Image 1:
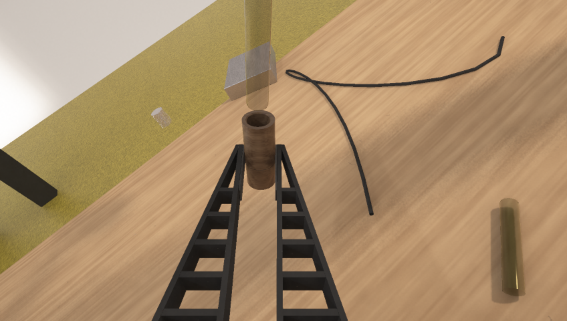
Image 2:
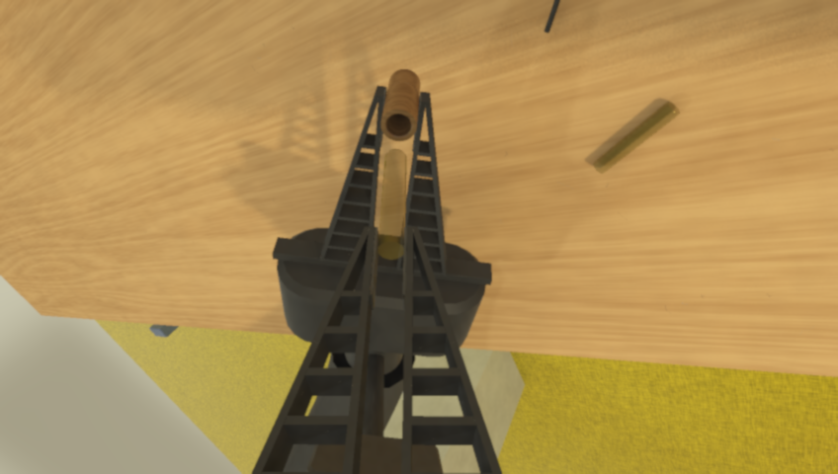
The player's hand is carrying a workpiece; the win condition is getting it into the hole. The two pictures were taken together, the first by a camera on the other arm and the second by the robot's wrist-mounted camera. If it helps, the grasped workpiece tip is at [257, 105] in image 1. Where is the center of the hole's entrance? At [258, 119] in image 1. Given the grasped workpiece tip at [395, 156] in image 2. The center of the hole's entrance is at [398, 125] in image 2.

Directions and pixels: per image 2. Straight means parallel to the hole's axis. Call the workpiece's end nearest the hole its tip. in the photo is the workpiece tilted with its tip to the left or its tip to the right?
left
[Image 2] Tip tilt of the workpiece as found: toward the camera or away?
As found, the tip is tilted 2° toward the camera.
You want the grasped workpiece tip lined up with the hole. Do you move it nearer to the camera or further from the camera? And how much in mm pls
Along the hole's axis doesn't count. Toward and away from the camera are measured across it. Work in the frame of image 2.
nearer, 7 mm
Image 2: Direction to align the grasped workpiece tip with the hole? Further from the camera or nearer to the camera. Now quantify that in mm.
nearer, 7 mm
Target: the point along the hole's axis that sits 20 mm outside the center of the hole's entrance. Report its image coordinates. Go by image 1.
[256, 76]
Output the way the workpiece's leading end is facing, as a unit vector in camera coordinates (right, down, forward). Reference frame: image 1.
[-0.05, 0.71, 0.70]
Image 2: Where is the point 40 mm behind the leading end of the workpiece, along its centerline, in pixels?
[392, 230]
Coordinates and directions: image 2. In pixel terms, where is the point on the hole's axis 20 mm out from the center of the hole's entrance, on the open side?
[394, 154]
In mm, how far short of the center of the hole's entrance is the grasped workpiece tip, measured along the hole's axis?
11 mm
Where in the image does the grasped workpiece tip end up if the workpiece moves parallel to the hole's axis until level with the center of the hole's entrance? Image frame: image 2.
[398, 141]
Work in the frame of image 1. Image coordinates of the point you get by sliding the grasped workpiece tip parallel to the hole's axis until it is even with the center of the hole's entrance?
[258, 129]
